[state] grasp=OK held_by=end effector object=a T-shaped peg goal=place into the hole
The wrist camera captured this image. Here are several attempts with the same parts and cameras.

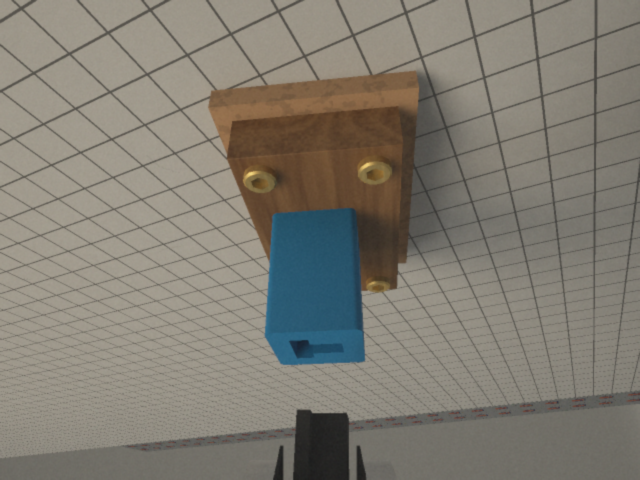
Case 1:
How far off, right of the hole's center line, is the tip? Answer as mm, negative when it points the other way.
1.2

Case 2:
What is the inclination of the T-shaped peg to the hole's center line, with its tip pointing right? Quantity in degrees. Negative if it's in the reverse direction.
1

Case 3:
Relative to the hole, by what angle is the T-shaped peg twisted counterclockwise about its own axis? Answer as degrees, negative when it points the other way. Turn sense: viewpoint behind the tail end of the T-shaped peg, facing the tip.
2

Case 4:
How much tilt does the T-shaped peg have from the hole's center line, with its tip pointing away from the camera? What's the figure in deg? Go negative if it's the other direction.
1

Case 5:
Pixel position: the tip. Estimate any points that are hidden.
(324, 415)

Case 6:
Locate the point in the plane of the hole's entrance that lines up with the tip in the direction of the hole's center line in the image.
(323, 350)

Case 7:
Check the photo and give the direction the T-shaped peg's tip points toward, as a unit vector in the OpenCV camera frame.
[0.03, -0.82, 0.57]

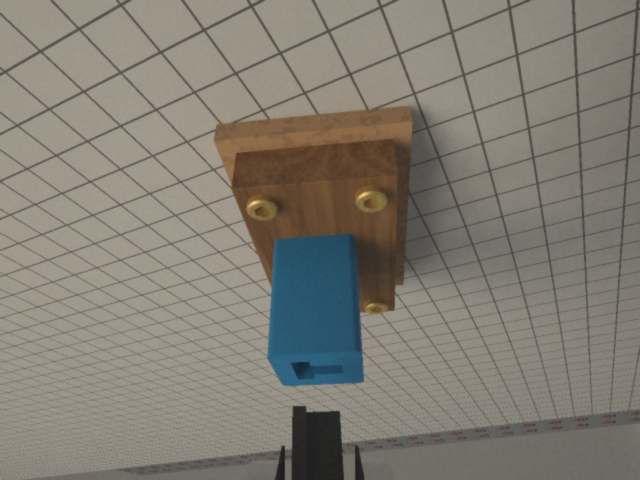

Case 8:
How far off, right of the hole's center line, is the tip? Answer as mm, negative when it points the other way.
-0.4

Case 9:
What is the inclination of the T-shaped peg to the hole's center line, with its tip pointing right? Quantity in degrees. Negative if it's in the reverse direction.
-1

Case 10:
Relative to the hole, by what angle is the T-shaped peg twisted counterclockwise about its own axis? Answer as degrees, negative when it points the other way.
-7

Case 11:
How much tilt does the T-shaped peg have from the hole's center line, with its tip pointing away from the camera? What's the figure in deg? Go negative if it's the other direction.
9

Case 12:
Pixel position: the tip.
(316, 416)

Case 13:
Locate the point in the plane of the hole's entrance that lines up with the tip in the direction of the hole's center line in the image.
(316, 366)

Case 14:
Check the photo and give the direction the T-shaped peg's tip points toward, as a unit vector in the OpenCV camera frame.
[-0.03, -0.71, 0.71]

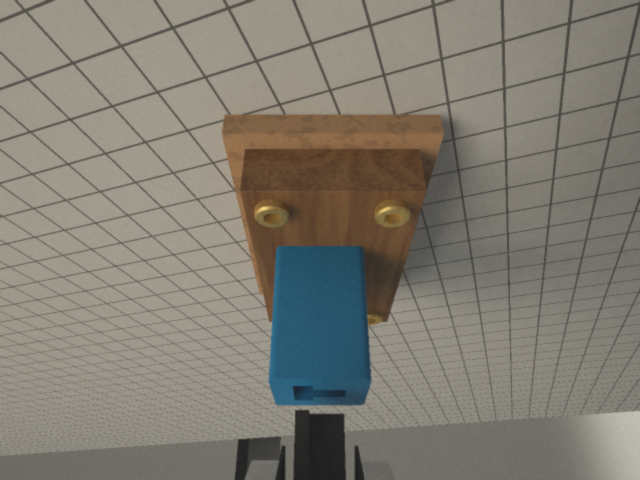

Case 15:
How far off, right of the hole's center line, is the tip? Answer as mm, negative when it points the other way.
0.0

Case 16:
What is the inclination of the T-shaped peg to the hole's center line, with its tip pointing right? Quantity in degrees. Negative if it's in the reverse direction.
0

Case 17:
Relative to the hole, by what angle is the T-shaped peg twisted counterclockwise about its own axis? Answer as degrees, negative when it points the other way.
0

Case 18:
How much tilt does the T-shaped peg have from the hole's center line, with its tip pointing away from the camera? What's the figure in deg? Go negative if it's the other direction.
0

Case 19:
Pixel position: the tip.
(320, 415)

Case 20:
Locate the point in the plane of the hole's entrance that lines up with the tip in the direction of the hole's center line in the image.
(320, 393)

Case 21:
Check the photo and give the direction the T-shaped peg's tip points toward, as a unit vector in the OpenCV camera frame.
[0.00, -0.84, 0.55]
